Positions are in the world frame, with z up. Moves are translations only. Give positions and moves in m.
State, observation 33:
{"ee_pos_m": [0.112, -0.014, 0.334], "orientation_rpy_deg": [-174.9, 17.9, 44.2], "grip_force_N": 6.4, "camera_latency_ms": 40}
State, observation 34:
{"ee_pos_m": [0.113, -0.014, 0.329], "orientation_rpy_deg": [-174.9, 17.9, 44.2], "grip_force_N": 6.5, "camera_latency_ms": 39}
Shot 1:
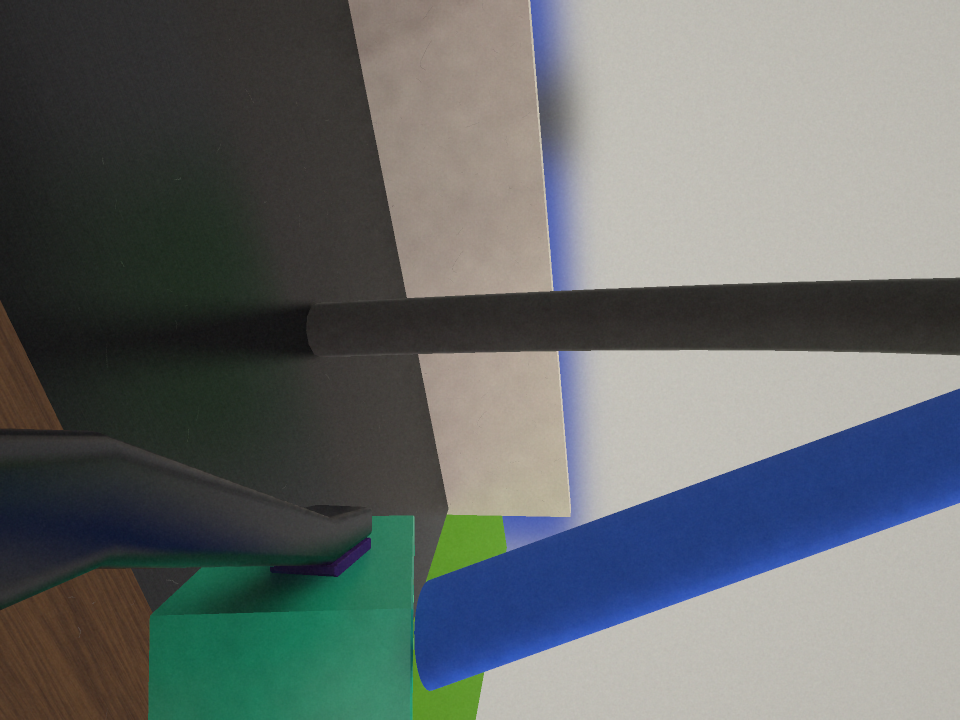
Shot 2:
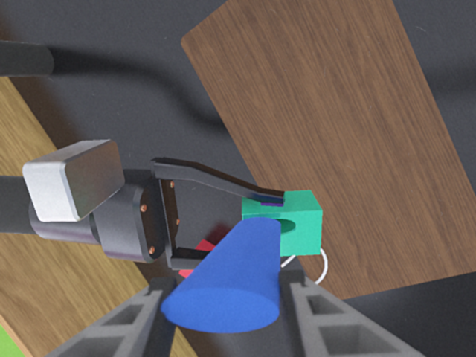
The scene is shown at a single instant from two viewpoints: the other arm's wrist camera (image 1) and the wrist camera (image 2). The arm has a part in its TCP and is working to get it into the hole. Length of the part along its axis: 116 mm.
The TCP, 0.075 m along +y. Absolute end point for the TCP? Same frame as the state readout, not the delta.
[0.113, 0.061, 0.329]

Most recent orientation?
[-174.9, 17.9, 44.2]

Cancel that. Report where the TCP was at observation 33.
[0.112, -0.014, 0.334]
